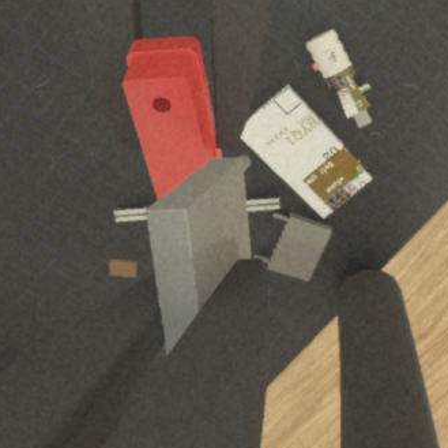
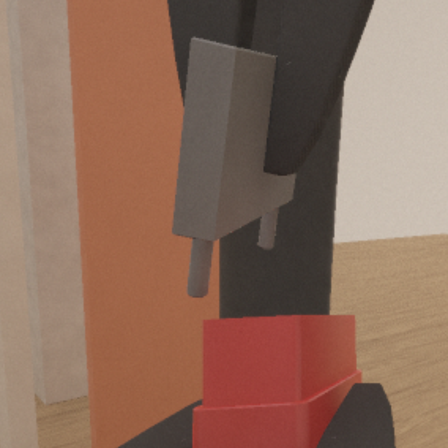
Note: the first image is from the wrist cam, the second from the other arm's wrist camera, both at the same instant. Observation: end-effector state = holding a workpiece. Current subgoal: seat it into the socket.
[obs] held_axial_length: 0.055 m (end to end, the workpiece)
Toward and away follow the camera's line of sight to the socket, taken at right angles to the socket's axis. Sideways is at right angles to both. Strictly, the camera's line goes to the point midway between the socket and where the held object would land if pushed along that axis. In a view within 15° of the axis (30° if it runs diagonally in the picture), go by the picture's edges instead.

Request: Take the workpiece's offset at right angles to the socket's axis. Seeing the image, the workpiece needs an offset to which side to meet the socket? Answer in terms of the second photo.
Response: The right
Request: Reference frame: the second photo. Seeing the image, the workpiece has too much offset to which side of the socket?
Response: The left
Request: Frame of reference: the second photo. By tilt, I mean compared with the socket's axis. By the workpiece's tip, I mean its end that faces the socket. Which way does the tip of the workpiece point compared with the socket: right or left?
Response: Left
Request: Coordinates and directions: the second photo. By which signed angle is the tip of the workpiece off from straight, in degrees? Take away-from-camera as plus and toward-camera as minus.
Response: +23.8°
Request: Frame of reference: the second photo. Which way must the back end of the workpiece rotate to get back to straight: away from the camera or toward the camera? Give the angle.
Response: Away from the camera, 23.8°
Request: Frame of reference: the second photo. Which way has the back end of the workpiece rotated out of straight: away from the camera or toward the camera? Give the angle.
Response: Toward the camera, 23.8°
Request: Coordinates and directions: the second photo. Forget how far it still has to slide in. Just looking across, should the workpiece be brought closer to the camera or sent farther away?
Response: closer
